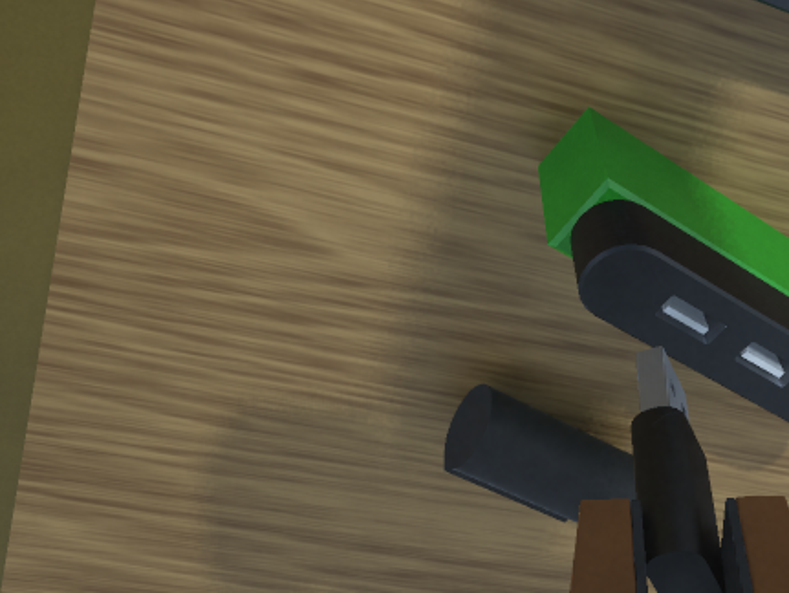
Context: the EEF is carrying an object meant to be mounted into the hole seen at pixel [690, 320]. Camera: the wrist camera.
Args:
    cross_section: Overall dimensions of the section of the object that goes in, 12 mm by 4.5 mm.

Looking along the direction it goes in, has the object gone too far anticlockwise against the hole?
No

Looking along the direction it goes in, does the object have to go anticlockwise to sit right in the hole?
Yes

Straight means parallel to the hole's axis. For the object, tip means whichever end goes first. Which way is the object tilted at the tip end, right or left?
Right

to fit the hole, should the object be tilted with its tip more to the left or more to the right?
left

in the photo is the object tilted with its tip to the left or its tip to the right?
right

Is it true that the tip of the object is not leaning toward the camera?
No

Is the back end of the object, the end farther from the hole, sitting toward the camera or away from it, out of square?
Away from it

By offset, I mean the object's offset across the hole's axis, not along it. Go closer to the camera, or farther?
Farther.

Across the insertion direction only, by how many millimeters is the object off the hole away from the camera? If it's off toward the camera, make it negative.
-2.3 mm

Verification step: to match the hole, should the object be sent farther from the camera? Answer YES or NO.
YES

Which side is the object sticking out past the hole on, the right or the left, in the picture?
left
